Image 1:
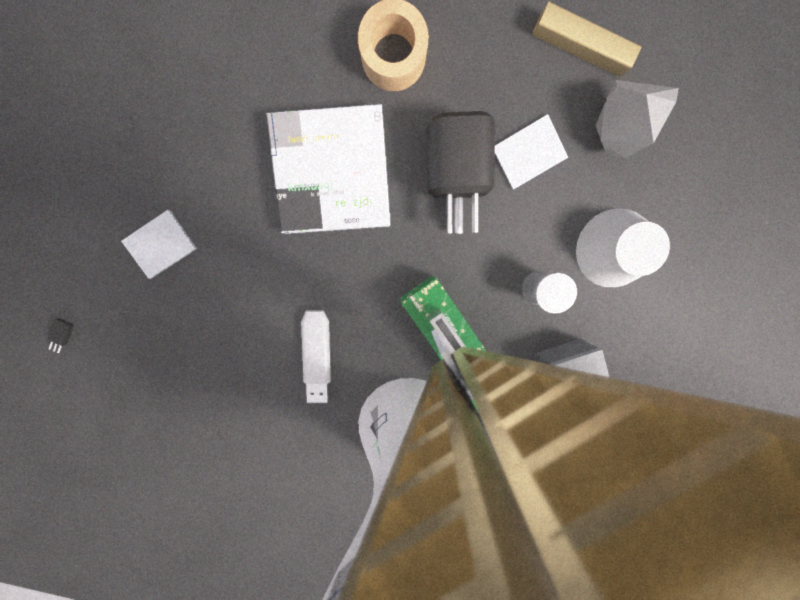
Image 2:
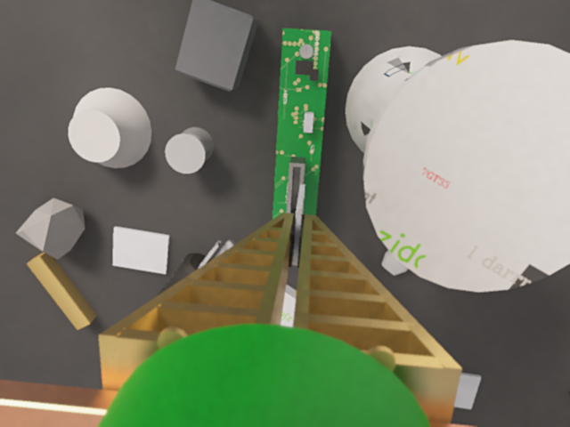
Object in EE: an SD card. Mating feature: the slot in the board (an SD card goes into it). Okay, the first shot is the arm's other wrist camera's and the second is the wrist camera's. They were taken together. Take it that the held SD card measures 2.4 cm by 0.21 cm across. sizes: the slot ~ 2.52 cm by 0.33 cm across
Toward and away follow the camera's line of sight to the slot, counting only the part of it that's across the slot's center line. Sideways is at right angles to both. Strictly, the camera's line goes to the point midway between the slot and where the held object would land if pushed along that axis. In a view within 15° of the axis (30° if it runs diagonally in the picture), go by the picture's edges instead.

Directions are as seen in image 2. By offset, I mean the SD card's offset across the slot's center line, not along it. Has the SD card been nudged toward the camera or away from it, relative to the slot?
Away from it
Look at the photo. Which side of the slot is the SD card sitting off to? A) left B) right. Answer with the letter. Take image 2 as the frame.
B
